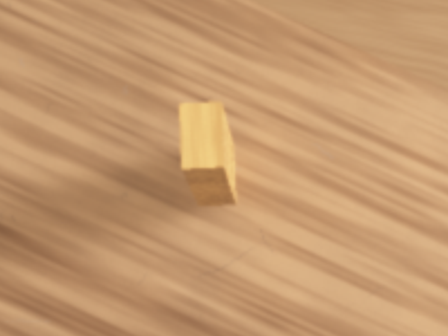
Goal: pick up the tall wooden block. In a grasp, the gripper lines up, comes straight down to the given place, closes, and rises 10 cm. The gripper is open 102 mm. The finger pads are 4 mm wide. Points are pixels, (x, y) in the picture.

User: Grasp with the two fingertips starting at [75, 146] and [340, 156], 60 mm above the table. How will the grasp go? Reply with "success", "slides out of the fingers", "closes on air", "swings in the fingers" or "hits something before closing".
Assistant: success
